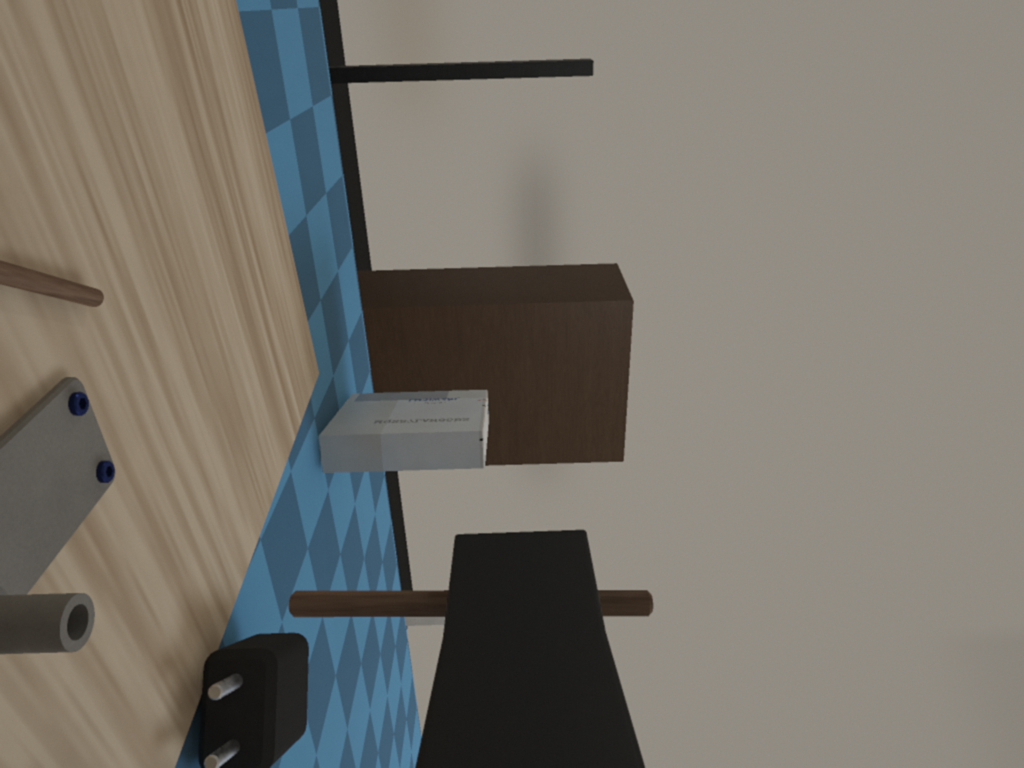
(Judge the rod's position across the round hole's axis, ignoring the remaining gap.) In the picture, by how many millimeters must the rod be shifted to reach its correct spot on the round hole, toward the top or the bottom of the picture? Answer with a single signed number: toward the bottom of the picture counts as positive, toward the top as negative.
+2 mm
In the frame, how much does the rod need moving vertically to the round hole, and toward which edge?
2 mm, toward the bottom edge
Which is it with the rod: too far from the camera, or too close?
Too far from the camera, 3 mm.
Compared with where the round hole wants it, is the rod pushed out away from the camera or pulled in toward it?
Pushed out
